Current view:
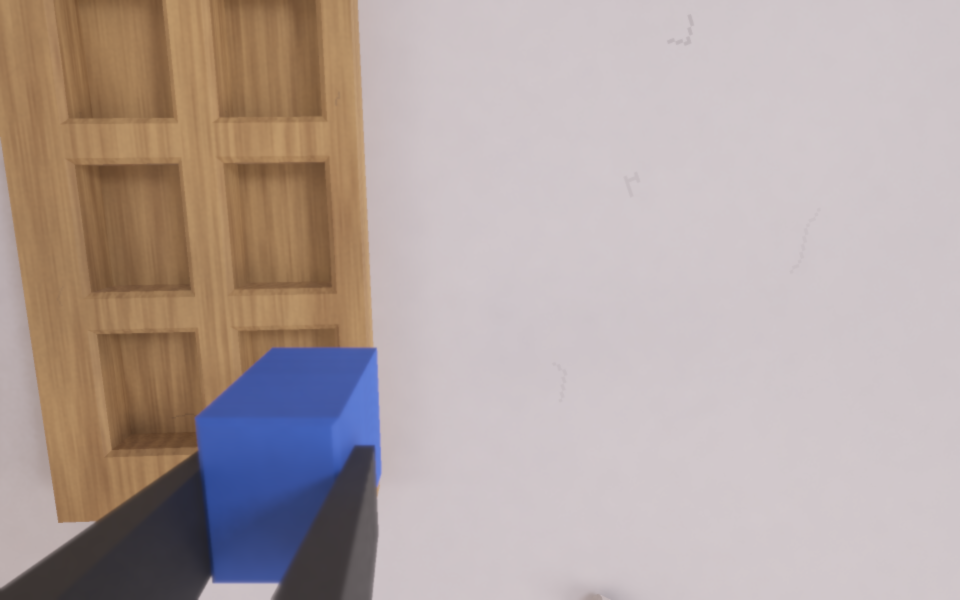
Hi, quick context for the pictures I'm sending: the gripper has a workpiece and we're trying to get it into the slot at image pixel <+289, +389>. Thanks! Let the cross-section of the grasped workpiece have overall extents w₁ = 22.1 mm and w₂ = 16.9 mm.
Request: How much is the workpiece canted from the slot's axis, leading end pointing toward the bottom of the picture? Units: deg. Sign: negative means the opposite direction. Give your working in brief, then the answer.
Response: Leading end at (329, 409)
20 mm back along its center line: (295, 467)
If it were straight, that would be at (302, 463)
The difference has a component of 4.4 px toward the bottom of the picture
At about 6.94 px/mm, that's 4.4 / 6.94 = 0.6 mm
Its tail end leans asin(0.6 / 20) = 2° that way, so its leading end points toward the top of the picture
Answer: -2
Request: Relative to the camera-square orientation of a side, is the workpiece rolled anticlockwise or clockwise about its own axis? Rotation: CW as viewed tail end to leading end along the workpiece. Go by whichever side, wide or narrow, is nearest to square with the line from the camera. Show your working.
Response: Across its leading end, its midline runs from (283, 409) to (375, 409)
Square to the camera, that would run from (288, 387) to (369, 432)
So it's rolled about 31° anticlockwise
Answer: Anticlockwise
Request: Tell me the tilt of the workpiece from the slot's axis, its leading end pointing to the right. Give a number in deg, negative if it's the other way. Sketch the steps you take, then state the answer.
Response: Leading end at (329, 409)
20 mm back along its center line: (295, 467)
If it were straight, that would be at (302, 463)
The difference has a component of 7.6 px to the left
At about 7.52 px/mm, that's 7.6 / 7.52 = 1.0 mm
Its tail end leans asin(1.0 / 20) = 3° that way, so its leading end points to the right
Answer: 3
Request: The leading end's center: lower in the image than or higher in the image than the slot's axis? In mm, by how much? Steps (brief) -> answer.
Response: Leading end at (329, 409), slot at (289, 389)
Gap along the axis ≈ 20.9 mm
Pushed straight in, it lands at (348, 372)
Its miss has a component of 16.3 px toward the top of the picture
Scale that way ≈ 4.83 px/mm
Offset = 16.3 / 4.83 = 3.4 mm
Answer: Higher, 3.4 mm
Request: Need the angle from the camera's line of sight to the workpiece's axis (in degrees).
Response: 26°
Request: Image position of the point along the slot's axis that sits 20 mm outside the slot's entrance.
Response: (259, 428)
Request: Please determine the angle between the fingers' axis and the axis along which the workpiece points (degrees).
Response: 0°
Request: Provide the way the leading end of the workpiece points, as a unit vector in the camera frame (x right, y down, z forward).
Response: [0.00, -0.22, 0.98]
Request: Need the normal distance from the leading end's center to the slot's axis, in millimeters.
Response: 12.3 mm
